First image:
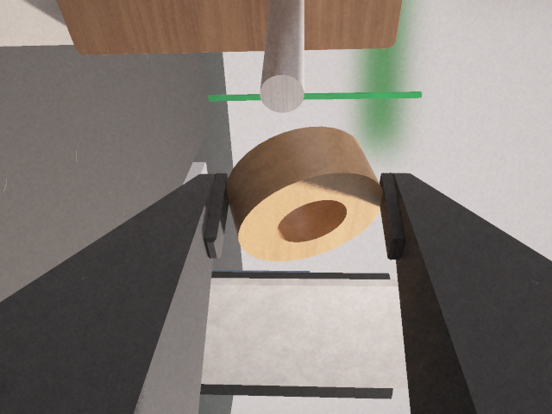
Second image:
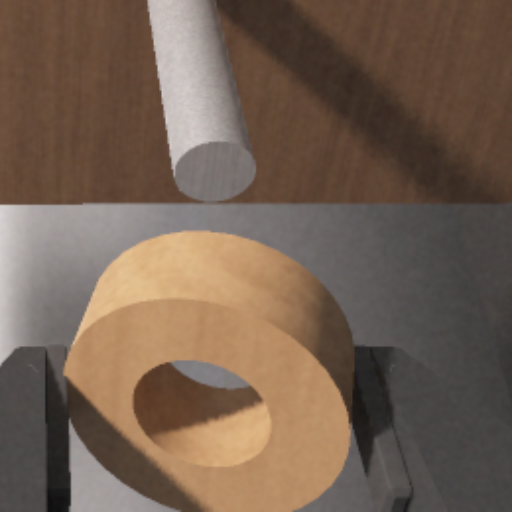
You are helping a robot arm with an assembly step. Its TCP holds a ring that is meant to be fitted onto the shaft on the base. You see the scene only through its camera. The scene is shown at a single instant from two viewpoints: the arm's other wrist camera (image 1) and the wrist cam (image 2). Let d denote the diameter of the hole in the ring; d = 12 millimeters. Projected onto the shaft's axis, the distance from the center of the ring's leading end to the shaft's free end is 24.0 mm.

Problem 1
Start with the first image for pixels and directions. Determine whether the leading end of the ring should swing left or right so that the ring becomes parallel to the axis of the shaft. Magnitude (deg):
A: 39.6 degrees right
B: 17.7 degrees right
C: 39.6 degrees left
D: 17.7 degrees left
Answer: B
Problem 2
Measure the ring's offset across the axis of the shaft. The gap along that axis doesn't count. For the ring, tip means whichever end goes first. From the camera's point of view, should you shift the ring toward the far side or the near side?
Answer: The near side
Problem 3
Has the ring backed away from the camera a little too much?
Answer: Yes
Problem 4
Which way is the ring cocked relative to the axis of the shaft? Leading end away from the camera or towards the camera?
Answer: Towards
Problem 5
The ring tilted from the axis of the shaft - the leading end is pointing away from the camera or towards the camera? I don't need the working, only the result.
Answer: Towards
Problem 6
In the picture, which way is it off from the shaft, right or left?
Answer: right
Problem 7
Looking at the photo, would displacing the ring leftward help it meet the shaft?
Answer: Yes
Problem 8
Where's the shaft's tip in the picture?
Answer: [282, 94]
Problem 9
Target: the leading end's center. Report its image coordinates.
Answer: [295, 176]
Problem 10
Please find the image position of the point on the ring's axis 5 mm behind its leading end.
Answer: [303, 199]
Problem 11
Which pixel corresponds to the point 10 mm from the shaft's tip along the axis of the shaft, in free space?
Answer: [280, 123]
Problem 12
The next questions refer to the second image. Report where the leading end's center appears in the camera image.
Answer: [217, 339]
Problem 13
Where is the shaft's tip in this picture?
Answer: [214, 172]
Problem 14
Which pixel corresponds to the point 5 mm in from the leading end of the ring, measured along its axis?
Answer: [209, 376]
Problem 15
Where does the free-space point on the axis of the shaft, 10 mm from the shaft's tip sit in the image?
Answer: [227, 237]
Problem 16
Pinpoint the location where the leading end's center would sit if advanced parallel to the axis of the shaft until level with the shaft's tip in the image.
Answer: [188, 165]
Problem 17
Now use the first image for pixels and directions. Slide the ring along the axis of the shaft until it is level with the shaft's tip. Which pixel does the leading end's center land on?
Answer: [296, 98]
